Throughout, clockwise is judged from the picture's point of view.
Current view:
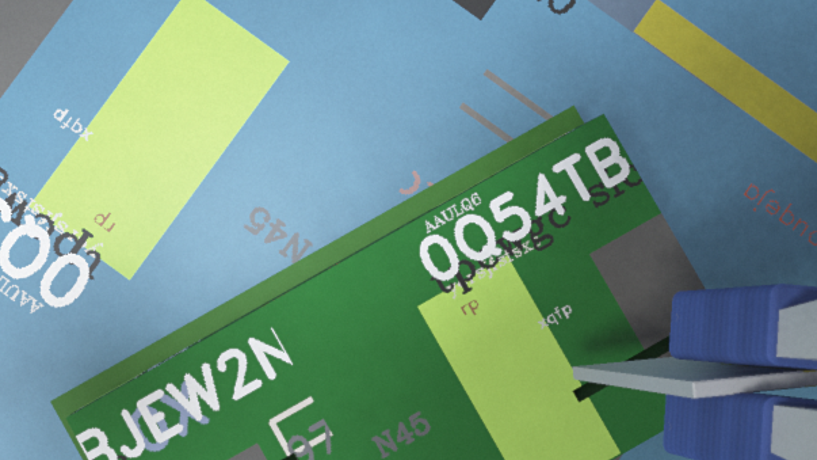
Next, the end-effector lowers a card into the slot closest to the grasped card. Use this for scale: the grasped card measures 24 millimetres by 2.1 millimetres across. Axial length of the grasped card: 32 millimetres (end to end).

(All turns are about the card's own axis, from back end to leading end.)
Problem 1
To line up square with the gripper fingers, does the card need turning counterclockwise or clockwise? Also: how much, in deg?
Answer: 11 degrees clockwise
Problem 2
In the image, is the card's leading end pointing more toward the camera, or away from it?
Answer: away
